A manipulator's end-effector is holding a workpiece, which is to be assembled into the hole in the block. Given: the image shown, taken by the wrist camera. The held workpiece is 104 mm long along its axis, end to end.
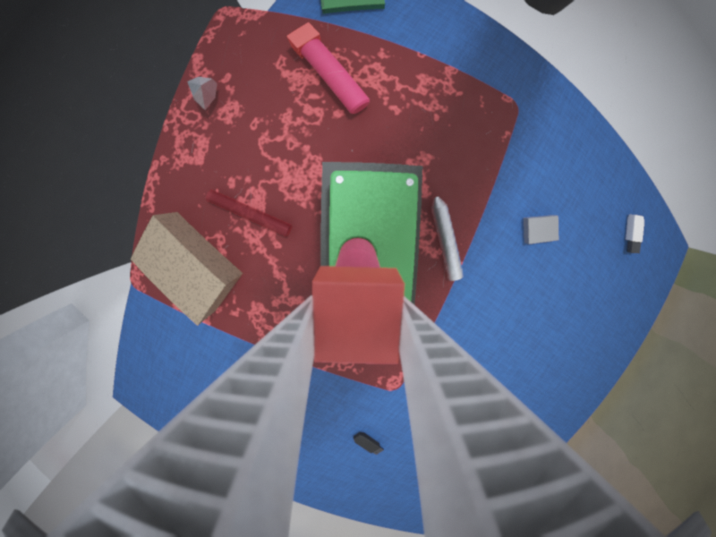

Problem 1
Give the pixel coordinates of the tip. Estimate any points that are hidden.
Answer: (357, 255)
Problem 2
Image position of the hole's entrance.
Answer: (357, 255)
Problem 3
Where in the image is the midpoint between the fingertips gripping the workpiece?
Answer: (357, 308)
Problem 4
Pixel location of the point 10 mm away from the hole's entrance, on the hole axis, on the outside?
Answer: (357, 258)
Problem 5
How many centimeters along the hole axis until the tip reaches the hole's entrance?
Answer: Unclear when looking along the axis: probably 0 to 1 cm. A side view would help.
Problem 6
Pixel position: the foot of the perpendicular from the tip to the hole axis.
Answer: (357, 255)
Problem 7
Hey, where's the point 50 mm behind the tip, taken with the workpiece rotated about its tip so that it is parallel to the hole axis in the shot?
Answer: (357, 276)
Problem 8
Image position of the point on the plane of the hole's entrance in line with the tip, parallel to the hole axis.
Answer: (357, 255)
